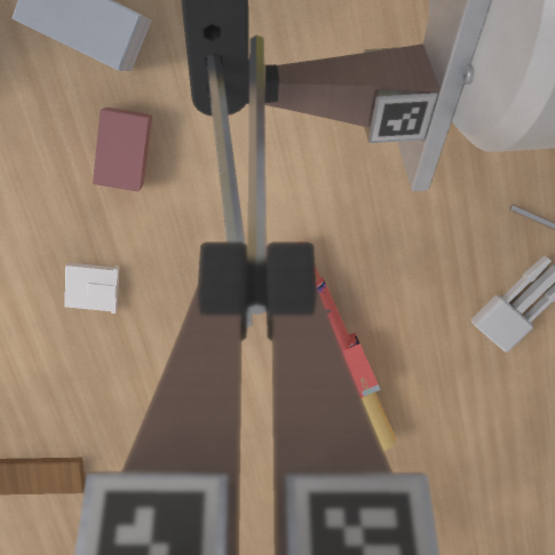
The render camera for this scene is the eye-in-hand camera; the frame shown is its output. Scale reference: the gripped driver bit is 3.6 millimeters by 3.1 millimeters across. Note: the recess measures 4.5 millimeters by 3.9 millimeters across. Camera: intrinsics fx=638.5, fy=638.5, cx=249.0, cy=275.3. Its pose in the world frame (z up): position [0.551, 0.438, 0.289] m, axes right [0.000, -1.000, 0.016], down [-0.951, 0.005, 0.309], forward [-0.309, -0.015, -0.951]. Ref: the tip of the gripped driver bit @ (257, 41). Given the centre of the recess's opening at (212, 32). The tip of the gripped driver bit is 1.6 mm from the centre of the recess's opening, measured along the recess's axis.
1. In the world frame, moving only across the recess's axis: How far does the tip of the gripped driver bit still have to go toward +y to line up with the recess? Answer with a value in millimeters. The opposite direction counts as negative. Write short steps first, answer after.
Move to the right ≈ -9.7 mm, along [0.16, -0.99, 0.00]
Move further from the camera ≈ -3.0 mm, along [-0.78, -0.13, -0.61]
y: -9.7 × -0.99 + -3.0 × -0.13 = 10.0 mm
Final answer: +10.0
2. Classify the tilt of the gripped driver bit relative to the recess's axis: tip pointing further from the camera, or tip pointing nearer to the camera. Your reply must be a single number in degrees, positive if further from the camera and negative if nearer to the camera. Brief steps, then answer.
If it were straight, the gripped driver bit would be seen about 36° from end-on
It's seen about 35° from end-on
Its back end leans 36 - 35 = 1° nearer to the camera, so its tip points further from the camera
Final answer: +1
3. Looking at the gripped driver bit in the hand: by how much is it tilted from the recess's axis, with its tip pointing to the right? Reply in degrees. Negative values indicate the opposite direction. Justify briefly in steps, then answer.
Tip at (257, 41)
50 mm back along its center line: (257, 209)
If it were straight, that would be at (289, 209)
The difference has a component of 31.6 px to the left
At about 5.5 px/mm, that's 31.6 / 5.5 = 5.7 mm
Its back end leans asin(5.7 / 50) = 7° that way, so its tip points to the right
Final answer: +7
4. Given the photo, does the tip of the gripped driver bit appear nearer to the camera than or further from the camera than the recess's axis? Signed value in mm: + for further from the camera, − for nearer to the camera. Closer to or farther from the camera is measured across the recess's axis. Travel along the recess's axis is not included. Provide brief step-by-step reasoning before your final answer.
Tip at (257, 41), recess at (212, 32)
Gap along the axis ≈ 1.6 mm
Pushed straight in, it lands at (256, 36)
Its miss has a component of 11.5 px further from the camera
Scale that way ≈ 3.86 px/mm
Offset = 11.5 / 3.86 = 3.0 mm
Final answer: +3.0
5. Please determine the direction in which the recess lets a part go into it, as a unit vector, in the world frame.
[0.61, 0.10, -0.79]
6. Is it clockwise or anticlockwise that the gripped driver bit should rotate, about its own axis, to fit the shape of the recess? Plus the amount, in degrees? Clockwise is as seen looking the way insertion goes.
Clockwise, 5°
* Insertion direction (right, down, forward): [-0.11, -0.82, 0.56]
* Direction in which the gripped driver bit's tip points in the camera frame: [0.01, -0.82, 0.57]
